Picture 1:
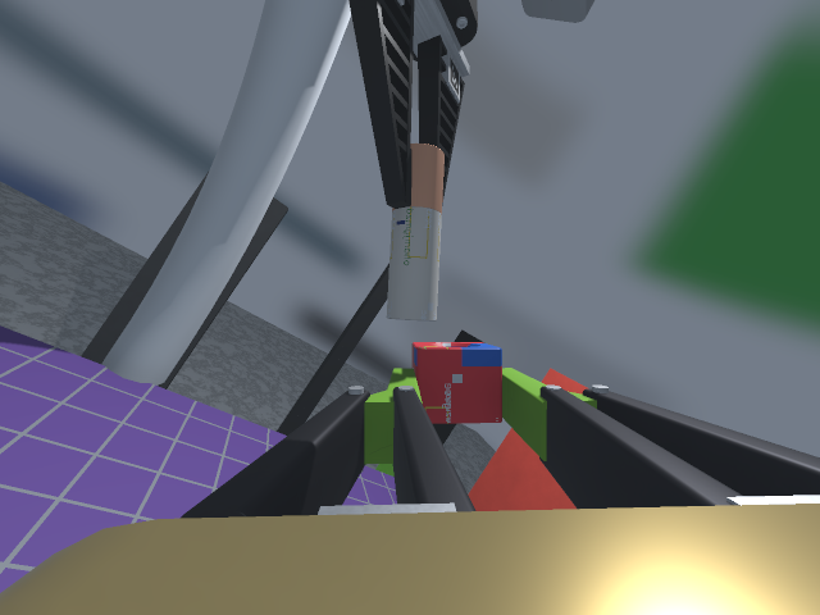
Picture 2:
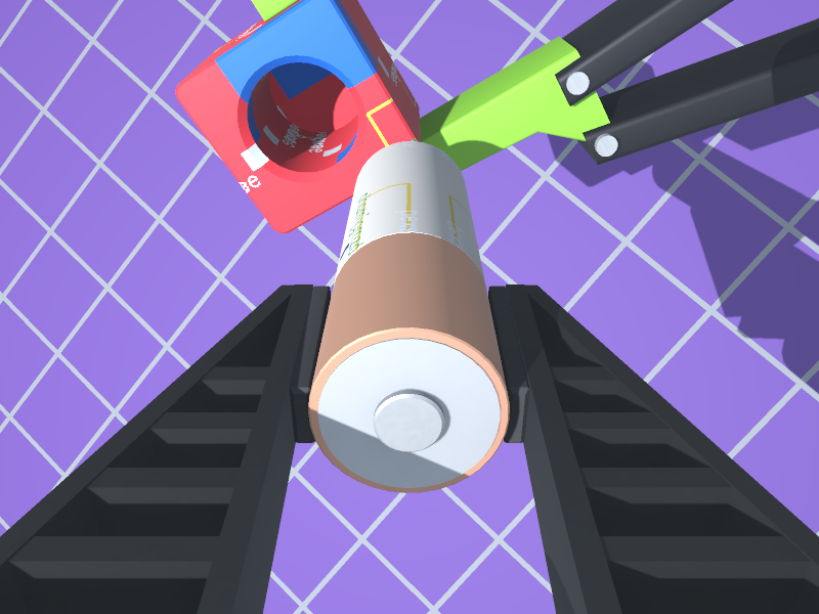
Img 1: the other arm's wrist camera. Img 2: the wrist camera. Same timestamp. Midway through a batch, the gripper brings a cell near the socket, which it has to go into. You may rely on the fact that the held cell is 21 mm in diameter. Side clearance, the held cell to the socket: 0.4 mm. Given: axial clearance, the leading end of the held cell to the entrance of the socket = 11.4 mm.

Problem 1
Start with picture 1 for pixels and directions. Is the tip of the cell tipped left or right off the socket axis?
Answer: Left
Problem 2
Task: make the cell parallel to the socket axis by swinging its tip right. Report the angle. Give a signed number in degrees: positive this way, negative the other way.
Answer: 2.7
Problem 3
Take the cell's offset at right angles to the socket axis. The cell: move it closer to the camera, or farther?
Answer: Farther
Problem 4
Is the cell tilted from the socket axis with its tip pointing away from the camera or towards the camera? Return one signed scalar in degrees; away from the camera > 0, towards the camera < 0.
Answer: 1.0
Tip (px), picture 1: (411, 319)
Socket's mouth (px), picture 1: (453, 344)
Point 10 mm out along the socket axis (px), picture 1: (453, 322)
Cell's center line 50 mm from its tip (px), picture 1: (417, 201)
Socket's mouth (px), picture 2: (301, 121)
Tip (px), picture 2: (410, 195)
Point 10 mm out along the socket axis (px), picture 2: (295, 137)
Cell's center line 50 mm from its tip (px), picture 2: (409, 324)
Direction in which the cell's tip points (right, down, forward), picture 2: [0.00, -0.46, 0.89]
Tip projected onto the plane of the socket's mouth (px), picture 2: (410, 174)
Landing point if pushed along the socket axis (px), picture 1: (411, 347)
